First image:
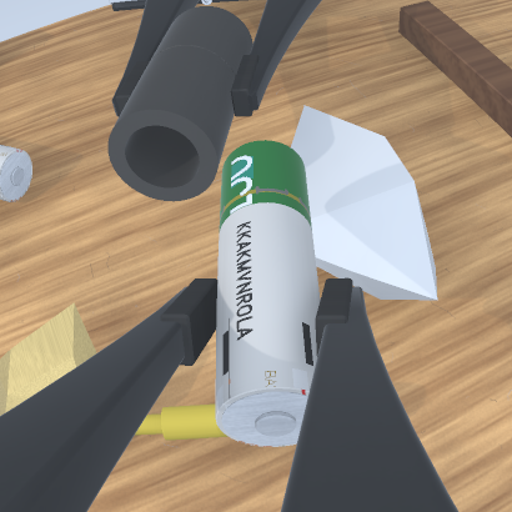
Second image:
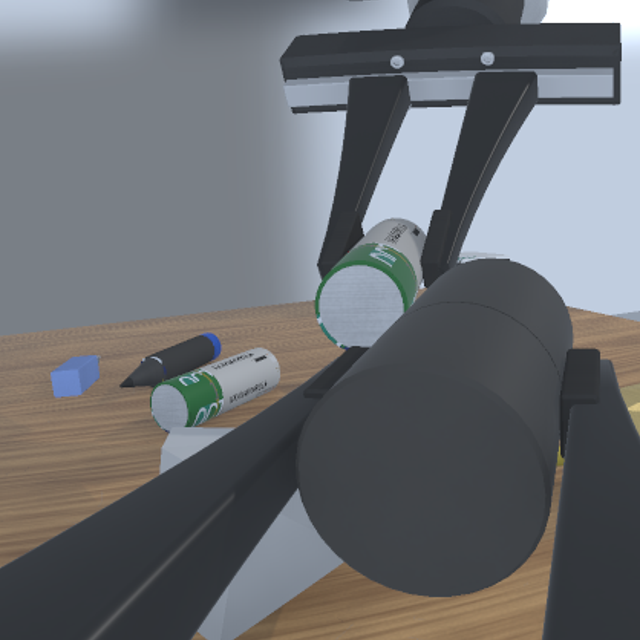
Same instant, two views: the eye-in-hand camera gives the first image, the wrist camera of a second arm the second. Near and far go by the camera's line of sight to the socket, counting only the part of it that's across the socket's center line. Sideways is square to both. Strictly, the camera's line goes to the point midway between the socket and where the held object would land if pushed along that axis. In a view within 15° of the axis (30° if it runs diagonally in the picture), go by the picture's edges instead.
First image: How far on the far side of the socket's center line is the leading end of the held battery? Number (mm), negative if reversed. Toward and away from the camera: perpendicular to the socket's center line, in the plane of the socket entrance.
-15.1
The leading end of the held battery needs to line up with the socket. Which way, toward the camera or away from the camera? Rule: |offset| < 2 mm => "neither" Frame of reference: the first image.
away
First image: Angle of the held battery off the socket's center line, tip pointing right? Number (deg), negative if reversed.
-8
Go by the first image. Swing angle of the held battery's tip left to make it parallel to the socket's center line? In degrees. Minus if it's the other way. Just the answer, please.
-8
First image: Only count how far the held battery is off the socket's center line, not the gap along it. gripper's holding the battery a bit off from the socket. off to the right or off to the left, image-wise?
to the right
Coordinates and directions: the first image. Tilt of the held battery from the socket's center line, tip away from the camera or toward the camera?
away
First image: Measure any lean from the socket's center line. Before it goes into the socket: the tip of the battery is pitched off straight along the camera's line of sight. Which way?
Away from the lens
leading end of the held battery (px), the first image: [263, 173]
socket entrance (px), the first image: [161, 157]
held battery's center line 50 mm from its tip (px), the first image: [270, 332]
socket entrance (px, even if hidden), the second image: [493, 337]
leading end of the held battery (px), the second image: [360, 308]
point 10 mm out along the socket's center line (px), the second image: [499, 324]
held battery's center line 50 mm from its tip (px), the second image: [388, 264]
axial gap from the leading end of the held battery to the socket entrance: 11.7 mm
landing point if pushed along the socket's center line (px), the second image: [344, 321]
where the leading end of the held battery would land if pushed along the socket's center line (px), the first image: [269, 145]
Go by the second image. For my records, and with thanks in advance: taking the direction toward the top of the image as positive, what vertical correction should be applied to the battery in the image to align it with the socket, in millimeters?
-2.9 mm
